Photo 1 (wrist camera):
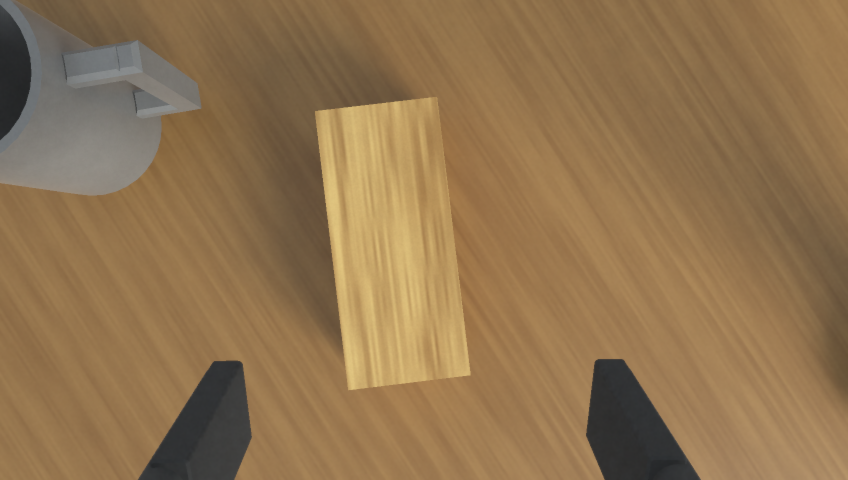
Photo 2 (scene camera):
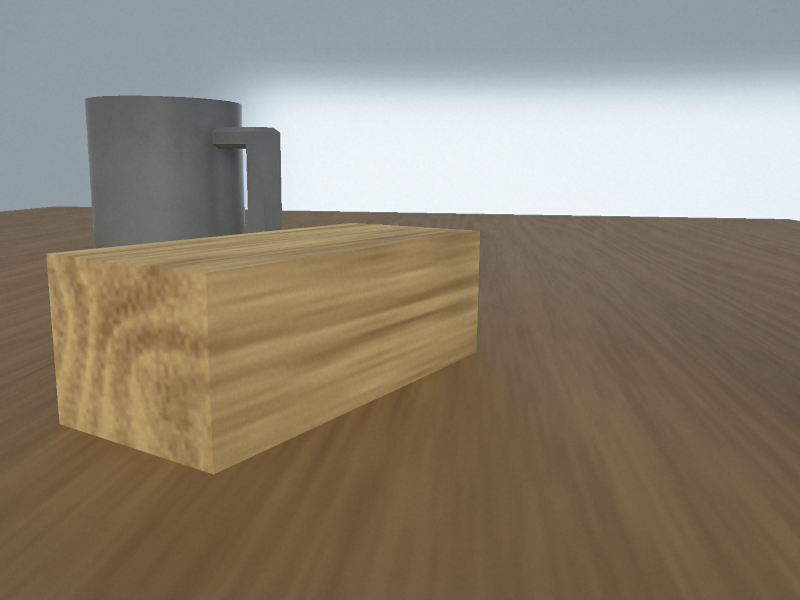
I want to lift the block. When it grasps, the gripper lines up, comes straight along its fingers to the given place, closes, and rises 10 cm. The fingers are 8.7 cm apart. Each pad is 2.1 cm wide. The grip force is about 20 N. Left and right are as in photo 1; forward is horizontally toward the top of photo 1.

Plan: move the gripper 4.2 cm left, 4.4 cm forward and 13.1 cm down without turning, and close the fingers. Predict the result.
A finger hits the block on the way in.
